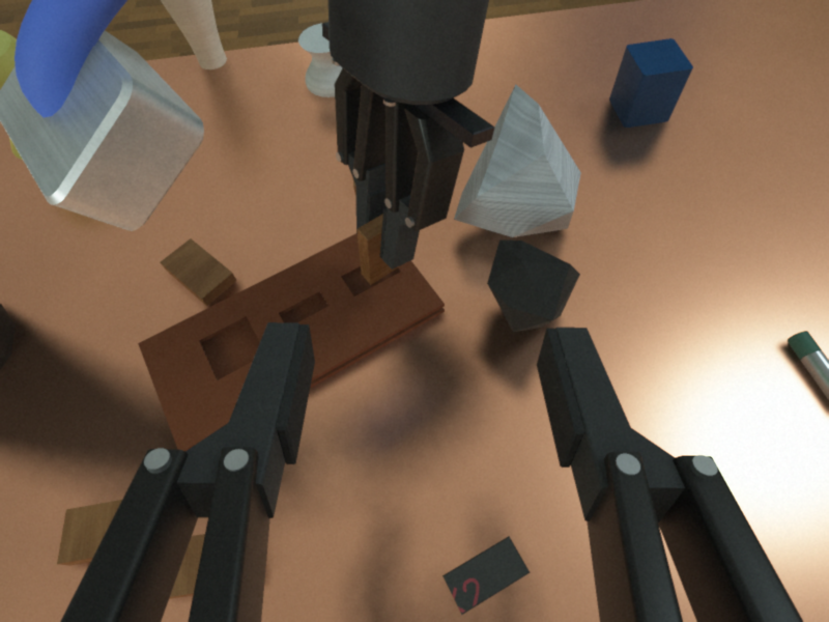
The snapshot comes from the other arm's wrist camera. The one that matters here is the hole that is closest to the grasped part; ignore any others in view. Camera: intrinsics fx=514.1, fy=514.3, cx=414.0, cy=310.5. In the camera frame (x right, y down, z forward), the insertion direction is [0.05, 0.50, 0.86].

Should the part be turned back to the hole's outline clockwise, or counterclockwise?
clockwise
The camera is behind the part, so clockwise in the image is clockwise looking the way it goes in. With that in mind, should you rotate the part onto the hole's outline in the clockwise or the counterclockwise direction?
Rotate it in the clockwise direction.
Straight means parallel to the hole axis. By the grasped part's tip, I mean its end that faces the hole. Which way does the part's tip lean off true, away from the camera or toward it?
Away
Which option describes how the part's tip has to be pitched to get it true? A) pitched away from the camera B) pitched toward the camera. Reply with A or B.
B
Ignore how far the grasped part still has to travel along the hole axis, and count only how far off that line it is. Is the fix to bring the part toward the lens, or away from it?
Away from the lens, 3.9 mm.
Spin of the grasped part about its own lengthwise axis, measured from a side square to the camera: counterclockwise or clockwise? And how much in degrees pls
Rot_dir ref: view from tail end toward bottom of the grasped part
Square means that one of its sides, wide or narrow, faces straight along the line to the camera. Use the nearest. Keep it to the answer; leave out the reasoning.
35 degrees counterclockwise
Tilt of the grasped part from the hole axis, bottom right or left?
left
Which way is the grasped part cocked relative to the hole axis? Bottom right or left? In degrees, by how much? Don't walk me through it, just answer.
4 degrees left
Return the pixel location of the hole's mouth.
(370, 274)
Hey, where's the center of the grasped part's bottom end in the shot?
(382, 269)
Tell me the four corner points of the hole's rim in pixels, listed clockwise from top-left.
(340, 276), (386, 252), (401, 271), (354, 296)
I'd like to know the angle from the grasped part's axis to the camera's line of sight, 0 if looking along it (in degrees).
33
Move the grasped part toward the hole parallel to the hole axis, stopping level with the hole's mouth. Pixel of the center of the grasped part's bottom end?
(384, 277)
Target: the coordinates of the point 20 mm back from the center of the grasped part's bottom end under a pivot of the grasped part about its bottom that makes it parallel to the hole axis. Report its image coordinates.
(379, 247)
